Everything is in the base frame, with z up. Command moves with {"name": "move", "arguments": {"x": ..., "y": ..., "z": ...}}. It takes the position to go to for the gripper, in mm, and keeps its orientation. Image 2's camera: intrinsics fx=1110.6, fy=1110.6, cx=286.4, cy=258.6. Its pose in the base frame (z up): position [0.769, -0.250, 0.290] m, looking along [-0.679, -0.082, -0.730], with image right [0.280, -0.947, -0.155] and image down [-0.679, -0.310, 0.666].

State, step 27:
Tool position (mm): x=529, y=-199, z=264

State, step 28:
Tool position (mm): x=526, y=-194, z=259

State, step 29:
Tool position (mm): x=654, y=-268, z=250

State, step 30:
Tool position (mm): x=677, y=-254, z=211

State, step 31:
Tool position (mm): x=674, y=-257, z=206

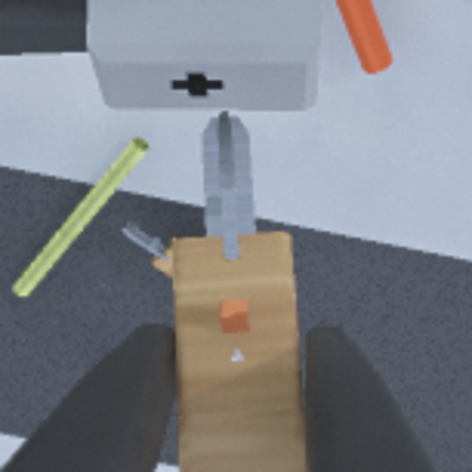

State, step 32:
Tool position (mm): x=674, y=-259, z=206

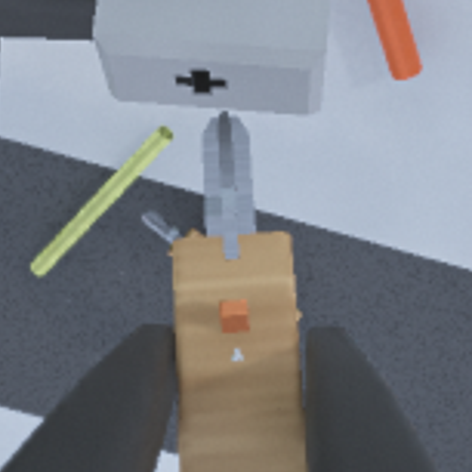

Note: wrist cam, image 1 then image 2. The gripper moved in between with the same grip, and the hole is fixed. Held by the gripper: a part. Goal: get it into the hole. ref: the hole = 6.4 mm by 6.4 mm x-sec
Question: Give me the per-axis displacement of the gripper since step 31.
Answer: x=0, y=-2, z=0
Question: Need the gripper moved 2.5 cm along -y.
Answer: {"name": "move", "arguments": {"x": 674, "y": -284, "z": 206}}
